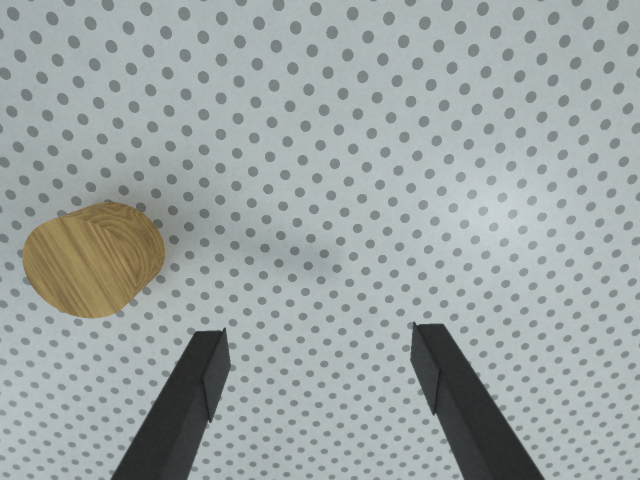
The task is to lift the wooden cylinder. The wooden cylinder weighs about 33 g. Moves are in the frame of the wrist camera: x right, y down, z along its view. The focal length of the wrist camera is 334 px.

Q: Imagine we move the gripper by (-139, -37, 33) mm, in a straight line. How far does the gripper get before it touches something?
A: About 75 mm

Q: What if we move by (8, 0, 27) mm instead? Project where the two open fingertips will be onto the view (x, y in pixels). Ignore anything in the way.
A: (260, 329) and (412, 324)

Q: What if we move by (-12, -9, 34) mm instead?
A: (223, 307) and (369, 303)
